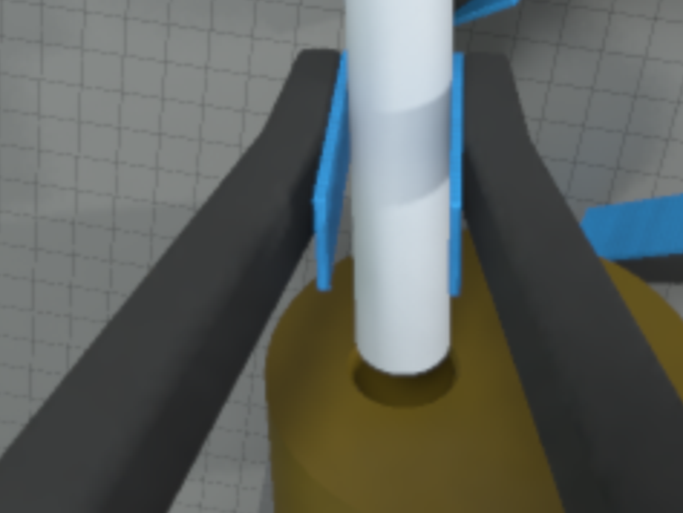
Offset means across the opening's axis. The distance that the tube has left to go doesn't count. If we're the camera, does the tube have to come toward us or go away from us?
away from us
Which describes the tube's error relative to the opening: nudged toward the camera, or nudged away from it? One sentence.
It's nudged toward the camera.
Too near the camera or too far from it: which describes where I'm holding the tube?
Too near the camera.
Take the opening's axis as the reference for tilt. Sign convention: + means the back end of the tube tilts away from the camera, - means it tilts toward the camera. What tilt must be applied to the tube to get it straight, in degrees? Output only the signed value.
+3
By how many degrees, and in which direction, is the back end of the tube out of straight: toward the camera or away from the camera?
3°, toward the camera
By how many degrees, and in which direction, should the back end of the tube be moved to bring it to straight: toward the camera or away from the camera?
3°, away from the camera
